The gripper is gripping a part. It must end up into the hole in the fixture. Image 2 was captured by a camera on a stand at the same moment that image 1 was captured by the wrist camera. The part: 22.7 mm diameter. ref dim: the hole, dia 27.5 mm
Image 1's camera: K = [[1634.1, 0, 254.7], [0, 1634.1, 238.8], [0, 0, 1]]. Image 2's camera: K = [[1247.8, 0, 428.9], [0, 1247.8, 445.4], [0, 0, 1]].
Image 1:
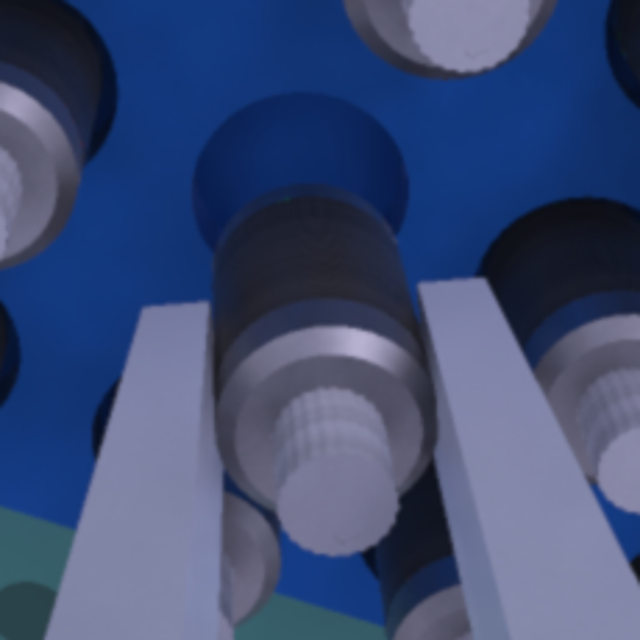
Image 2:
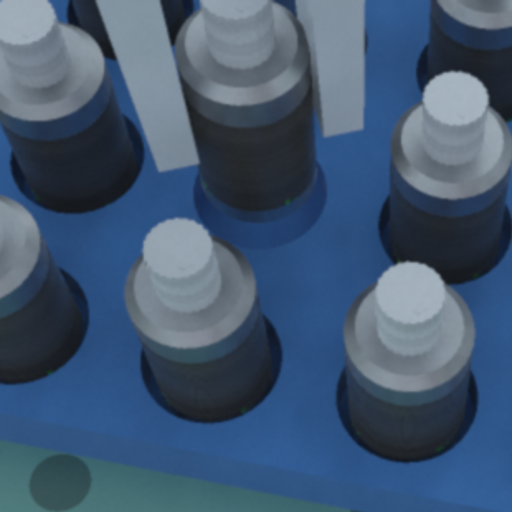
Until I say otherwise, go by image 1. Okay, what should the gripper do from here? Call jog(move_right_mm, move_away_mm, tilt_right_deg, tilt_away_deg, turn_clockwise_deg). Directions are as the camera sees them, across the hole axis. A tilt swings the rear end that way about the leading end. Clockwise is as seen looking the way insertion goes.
jog(0.0, -4.3, -1, 0, 0)
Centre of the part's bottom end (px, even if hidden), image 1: [305, 262]
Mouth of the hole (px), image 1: [300, 194]
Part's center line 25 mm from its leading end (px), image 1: [318, 362]
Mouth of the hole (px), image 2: [260, 191]
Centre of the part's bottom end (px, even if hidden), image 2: [259, 178]
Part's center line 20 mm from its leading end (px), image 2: [251, 116]
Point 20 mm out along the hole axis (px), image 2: [250, 132]
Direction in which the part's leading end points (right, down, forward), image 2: [-0.05, 0.37, 0.93]
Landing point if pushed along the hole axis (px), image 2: [264, 208]
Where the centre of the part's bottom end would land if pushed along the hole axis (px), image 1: [302, 226]
